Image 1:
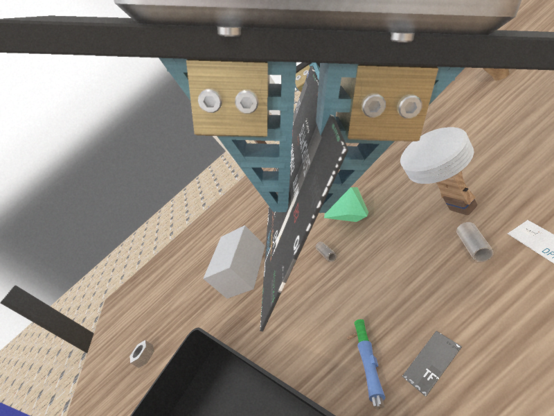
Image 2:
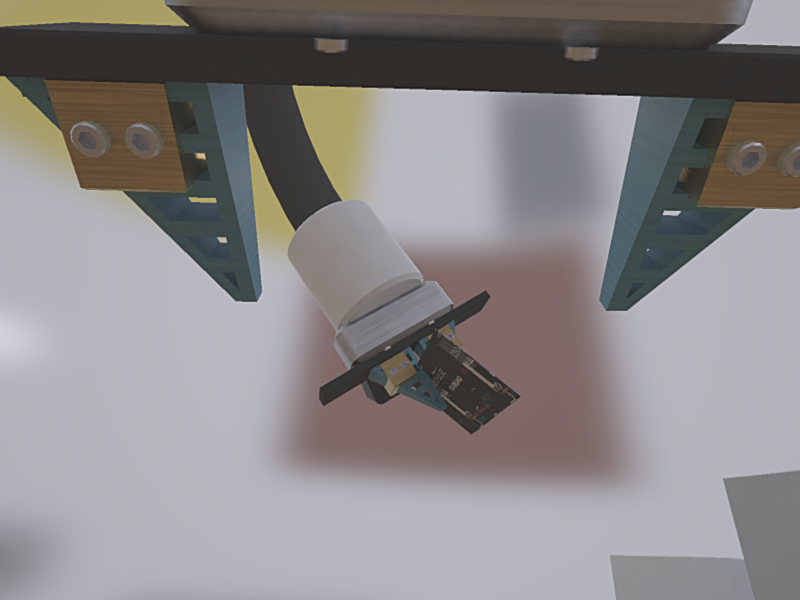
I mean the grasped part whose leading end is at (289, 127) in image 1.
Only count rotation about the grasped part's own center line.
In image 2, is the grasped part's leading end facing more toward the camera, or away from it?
toward
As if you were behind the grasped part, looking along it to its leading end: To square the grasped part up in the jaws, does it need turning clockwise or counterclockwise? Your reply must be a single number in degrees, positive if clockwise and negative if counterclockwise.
-17
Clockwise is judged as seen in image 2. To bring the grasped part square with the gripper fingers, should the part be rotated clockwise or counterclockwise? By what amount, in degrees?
17 degrees clockwise
